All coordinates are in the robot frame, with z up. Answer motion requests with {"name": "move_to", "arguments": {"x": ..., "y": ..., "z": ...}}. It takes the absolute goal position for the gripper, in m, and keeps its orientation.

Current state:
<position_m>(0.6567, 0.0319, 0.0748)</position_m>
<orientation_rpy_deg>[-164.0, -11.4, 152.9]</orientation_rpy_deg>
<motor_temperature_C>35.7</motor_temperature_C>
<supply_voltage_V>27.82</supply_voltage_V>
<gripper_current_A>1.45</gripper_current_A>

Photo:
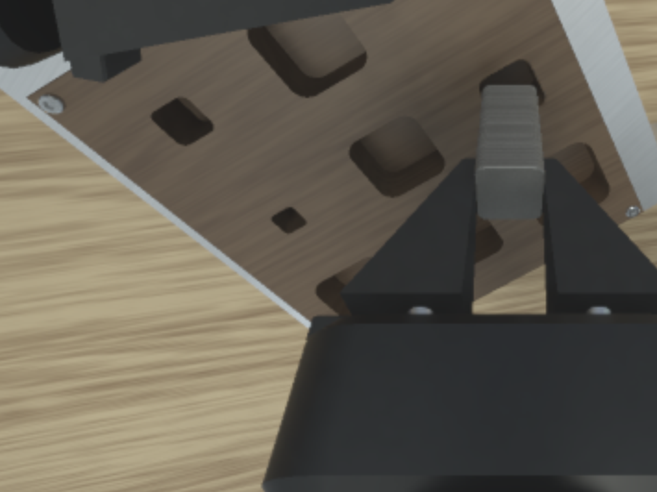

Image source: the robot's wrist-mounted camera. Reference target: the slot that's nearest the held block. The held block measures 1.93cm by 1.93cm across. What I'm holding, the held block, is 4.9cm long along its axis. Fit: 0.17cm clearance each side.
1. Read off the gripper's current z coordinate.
0.0748
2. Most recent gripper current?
1.45 A
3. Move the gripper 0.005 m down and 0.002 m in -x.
{"name": "move_to", "arguments": {"x": 0.6547, "y": 0.0319, "z": 0.0698}}
